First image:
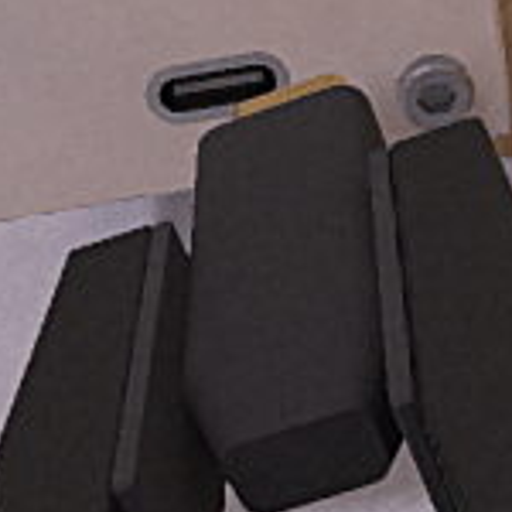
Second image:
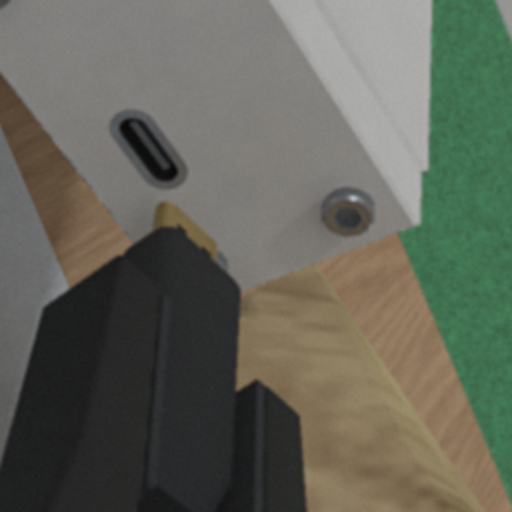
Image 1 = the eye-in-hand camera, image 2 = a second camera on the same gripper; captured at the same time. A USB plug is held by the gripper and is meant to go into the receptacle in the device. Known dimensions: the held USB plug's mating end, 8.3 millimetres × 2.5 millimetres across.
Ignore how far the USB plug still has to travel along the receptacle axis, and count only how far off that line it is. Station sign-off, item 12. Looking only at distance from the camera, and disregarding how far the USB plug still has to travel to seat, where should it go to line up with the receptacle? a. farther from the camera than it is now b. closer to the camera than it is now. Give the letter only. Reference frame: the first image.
a
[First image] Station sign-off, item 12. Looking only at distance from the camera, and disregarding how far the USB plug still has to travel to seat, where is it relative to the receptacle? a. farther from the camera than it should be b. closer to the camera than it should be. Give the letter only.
b
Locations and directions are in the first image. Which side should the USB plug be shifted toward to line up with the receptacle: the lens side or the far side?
the far side
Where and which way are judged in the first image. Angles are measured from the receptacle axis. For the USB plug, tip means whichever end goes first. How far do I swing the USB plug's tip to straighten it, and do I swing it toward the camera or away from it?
3.7°, toward the camera
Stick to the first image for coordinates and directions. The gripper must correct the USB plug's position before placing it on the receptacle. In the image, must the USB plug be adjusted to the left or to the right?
To the left
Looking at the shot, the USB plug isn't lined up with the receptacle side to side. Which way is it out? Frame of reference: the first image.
Right
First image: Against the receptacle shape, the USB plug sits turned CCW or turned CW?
CCW
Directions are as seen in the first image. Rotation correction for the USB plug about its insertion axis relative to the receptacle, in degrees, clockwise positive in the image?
+10.3
